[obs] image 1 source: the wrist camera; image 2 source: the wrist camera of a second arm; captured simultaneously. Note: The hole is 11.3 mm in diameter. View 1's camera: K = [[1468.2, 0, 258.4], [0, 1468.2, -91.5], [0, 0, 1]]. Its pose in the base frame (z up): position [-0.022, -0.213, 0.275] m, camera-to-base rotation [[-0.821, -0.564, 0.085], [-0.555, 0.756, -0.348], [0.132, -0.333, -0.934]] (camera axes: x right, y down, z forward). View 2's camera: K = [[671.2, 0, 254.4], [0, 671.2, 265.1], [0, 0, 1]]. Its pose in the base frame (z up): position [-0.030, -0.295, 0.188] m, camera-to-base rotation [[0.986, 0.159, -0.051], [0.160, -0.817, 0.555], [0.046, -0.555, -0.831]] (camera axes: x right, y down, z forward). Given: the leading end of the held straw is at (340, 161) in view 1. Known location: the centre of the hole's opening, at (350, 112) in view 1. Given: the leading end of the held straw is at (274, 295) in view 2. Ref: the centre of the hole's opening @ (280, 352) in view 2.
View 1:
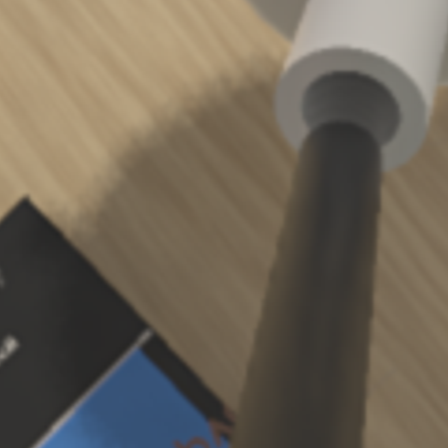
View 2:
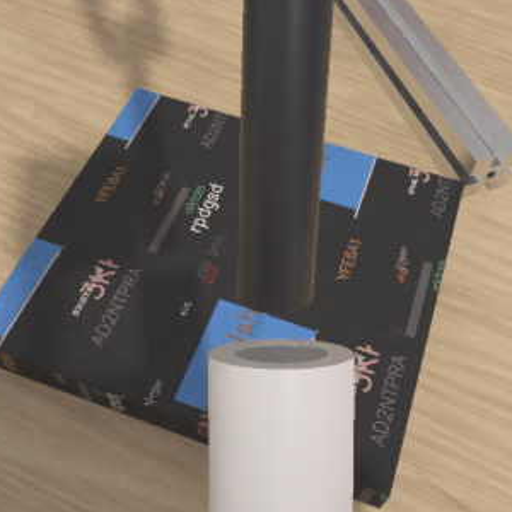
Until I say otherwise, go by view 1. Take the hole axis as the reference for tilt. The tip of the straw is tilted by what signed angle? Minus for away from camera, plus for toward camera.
-19°

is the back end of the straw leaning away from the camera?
no

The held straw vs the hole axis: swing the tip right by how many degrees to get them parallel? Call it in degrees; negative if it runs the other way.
+2

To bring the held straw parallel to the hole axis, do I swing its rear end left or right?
left

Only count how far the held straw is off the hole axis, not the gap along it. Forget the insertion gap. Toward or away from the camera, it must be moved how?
Toward the camera

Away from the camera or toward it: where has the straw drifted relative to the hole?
Away from it
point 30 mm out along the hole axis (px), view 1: (297, 299)
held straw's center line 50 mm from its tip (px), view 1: (305, 392)
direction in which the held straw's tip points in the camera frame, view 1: [0.11, -0.18, 0.98]
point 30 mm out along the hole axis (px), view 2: (281, 97)
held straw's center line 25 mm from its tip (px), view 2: (284, 83)
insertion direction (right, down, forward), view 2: [0.00, 1.00, 0.08]
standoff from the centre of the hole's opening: 6.7 mm
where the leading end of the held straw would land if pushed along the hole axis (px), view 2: (274, 350)
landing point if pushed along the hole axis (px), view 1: (350, 124)
